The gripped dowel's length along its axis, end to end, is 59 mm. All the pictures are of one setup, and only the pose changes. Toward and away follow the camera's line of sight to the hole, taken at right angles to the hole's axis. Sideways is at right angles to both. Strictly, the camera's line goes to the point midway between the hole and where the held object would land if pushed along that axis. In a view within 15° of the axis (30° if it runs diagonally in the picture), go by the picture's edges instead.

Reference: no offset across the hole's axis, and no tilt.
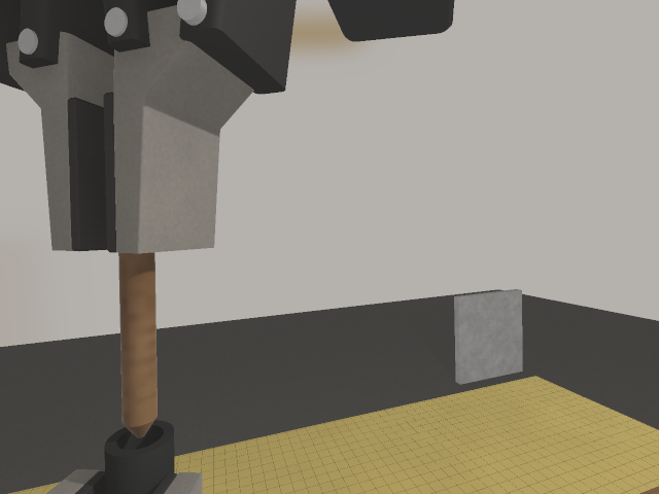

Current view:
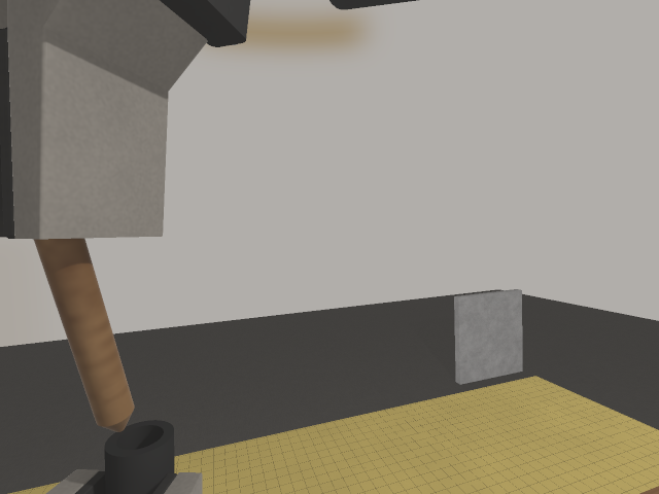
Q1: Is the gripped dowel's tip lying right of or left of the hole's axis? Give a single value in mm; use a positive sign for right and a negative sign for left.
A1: -4
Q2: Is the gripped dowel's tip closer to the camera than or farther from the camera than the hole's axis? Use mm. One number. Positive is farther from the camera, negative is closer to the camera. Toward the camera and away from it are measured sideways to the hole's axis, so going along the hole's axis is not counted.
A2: -3

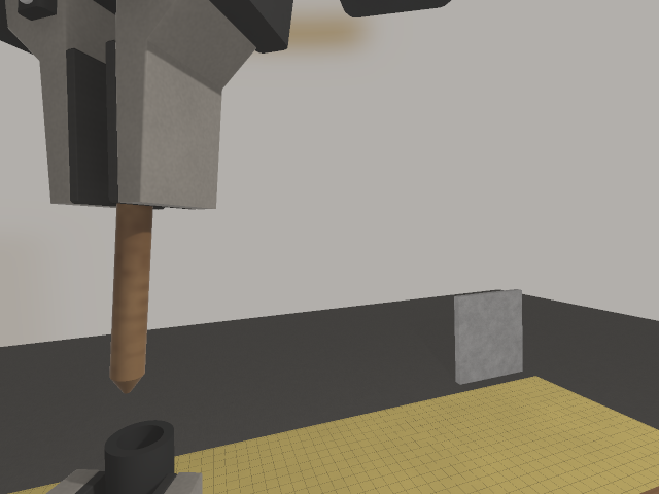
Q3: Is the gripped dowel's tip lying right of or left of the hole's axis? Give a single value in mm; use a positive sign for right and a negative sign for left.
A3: -3
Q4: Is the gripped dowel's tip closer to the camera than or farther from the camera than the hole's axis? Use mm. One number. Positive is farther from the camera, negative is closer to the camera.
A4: 3

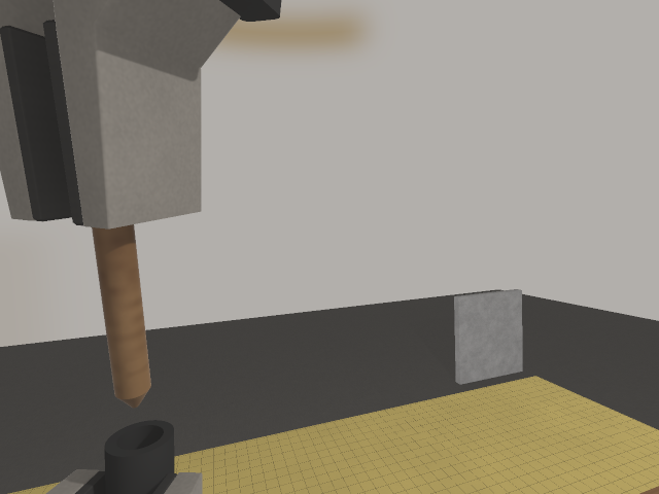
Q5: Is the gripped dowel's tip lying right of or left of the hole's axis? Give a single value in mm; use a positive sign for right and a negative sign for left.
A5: -1
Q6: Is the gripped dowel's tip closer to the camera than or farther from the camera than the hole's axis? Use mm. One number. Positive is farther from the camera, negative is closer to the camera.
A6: -1

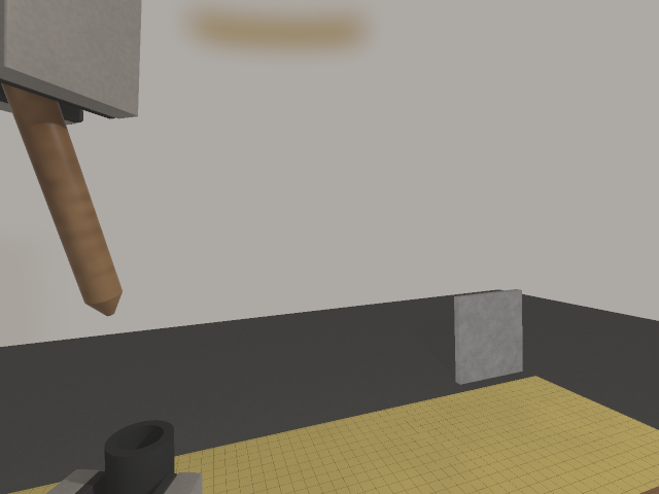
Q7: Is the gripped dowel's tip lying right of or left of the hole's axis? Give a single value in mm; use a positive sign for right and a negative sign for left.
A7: -5
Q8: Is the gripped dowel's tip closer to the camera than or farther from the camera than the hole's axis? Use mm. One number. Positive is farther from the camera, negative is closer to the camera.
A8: 0

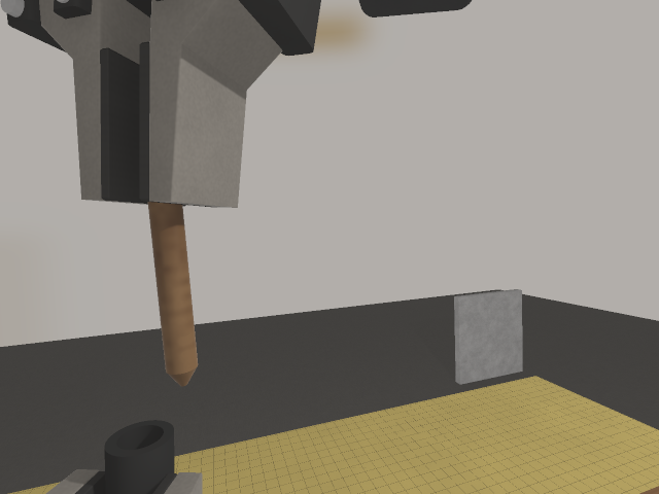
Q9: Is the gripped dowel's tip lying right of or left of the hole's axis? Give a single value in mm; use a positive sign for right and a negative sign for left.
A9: 9
